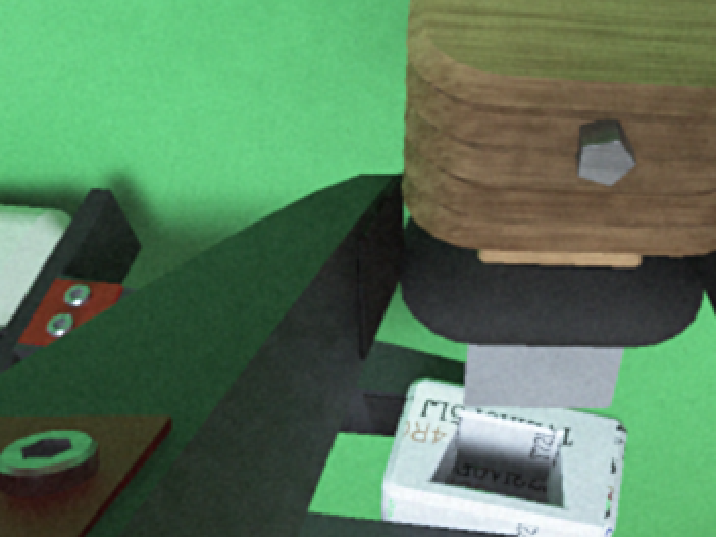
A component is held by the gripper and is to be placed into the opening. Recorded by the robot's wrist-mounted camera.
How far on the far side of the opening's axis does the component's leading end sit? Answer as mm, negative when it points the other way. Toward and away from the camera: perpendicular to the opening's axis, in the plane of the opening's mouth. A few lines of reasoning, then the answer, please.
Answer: Tip at (535, 376), opening at (505, 457)
Gap along the axis ≈ 25.4 mm
Pushed straight in, it lands at (519, 441)
Its miss has a component of 18.5 px to the far side
Scale that way ≈ 4.77 px/mm
Offset = 18.5 / 4.77 = 3.9 mm
=> 3.9
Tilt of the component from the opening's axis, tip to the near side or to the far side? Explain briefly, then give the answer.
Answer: If it were straight, the component would be seen about 30° from end-on
It's seen about 38° from end-on
Its back end leans 38 - 30 = 8° to the far side, so its tip points to the near side
=> near side
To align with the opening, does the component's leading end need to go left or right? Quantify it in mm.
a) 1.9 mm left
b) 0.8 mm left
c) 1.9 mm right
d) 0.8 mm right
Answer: a
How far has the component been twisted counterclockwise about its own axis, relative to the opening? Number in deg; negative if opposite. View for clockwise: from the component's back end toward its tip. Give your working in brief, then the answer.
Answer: Across its tip, its midline runs from (467, 376) to (601, 377)
Matched to the opening, that would run from (469, 365) to (601, 388)
So it's rolled about 12° counterclockwise
=> 12
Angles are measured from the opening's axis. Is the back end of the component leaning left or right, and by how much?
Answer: Left, 3°
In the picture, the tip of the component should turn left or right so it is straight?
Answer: left
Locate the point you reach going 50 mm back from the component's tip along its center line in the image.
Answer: (567, 169)
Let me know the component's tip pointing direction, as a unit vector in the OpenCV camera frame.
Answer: [-0.14, 0.77, 0.63]
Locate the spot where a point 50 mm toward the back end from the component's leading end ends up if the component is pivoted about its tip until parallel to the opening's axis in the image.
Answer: (577, 204)
